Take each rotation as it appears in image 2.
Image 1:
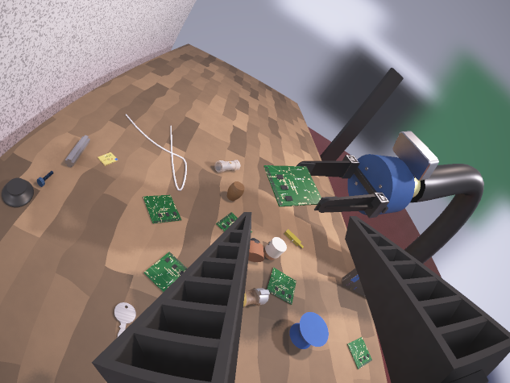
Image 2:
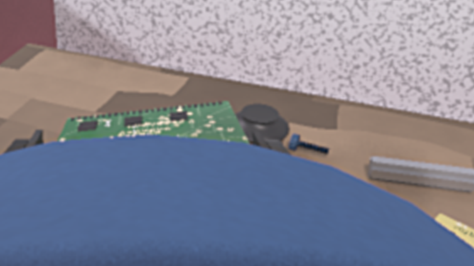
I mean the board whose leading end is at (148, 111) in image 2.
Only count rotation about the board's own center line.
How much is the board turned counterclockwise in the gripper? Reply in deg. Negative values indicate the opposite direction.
7
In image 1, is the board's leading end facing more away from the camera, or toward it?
Toward
